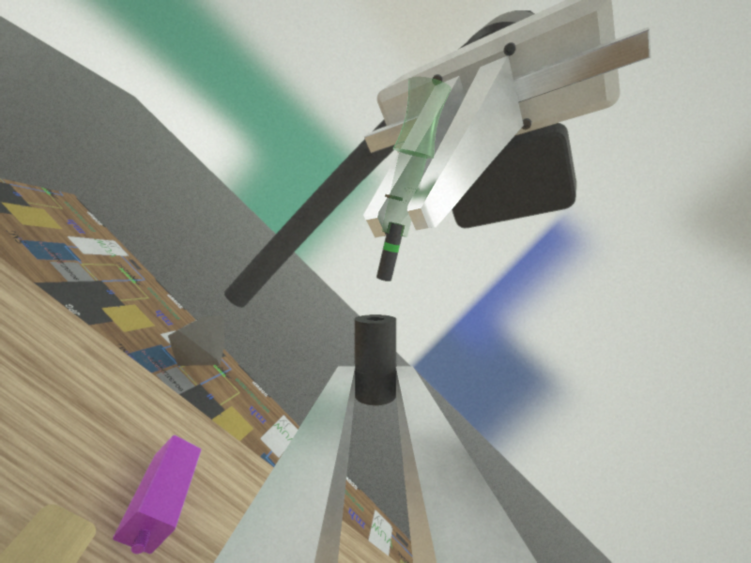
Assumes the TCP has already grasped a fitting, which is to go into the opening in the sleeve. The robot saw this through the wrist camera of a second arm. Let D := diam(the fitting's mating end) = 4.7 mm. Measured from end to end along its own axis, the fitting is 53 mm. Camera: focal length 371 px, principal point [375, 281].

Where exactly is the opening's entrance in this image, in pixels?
[375, 318]
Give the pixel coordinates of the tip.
[383, 279]
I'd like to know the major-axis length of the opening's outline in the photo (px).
18 px
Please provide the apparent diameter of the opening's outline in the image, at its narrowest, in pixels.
4 px
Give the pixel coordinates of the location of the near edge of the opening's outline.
[375, 320]
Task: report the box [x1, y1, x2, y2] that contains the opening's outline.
[366, 316, 384, 320]
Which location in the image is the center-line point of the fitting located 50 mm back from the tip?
[426, 97]
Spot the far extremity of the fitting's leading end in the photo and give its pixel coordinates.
[383, 277]
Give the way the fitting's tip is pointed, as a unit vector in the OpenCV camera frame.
[-0.22, 0.95, 0.23]
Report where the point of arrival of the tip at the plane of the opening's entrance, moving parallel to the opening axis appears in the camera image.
[383, 318]
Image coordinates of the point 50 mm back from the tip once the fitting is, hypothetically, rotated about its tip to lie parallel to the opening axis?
[384, 99]
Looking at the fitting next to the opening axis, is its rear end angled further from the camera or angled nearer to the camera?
nearer
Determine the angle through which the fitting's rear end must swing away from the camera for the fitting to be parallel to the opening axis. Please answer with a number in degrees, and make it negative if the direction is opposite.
7
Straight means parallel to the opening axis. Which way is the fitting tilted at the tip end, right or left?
Left
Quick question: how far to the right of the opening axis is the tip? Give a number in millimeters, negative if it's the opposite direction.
2.4
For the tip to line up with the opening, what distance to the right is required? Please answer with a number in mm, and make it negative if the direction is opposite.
-2.4
